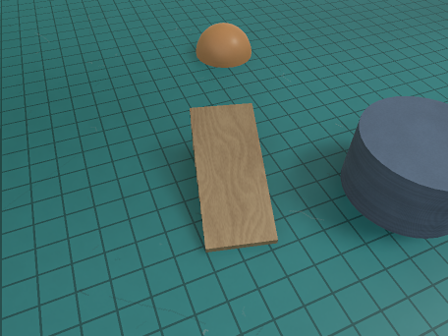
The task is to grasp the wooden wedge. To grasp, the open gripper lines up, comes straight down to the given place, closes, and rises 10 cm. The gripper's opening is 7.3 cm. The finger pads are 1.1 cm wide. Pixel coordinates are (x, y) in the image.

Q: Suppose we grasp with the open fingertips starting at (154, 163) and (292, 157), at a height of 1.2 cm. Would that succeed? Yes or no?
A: Yes
